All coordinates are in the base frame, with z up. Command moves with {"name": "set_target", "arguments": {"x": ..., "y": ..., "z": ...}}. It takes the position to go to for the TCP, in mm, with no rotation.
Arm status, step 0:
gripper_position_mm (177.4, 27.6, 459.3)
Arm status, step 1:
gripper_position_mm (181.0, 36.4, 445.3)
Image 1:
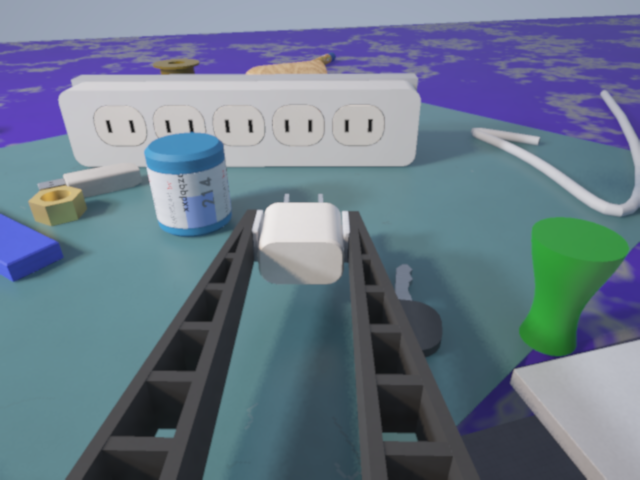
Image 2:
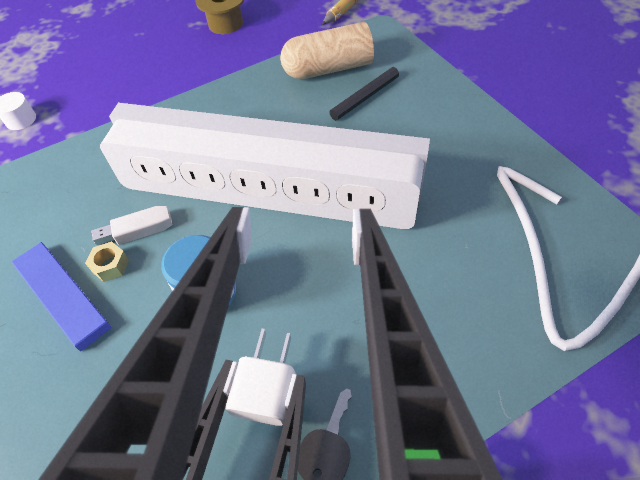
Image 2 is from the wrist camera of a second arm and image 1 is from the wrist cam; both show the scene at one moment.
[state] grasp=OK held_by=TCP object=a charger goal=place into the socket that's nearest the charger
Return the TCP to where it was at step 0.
{"name": "set_target", "arguments": {"x": 177.4, "y": 27.6, "z": 459.3}}
